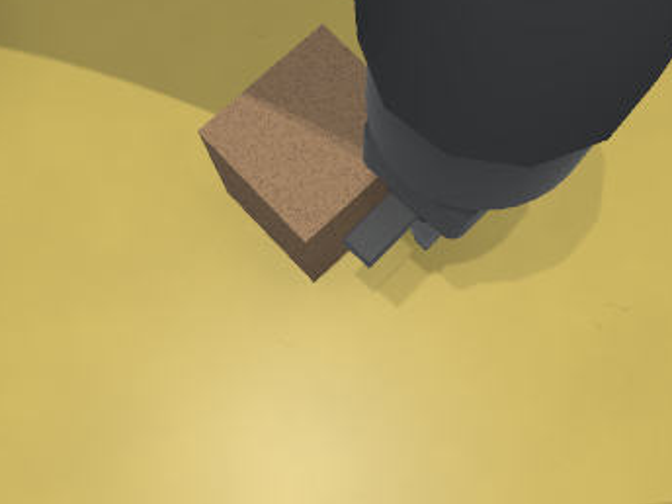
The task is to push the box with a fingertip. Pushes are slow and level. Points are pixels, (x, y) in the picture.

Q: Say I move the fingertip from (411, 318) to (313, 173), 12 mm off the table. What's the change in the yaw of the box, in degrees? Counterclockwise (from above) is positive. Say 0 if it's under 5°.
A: 0
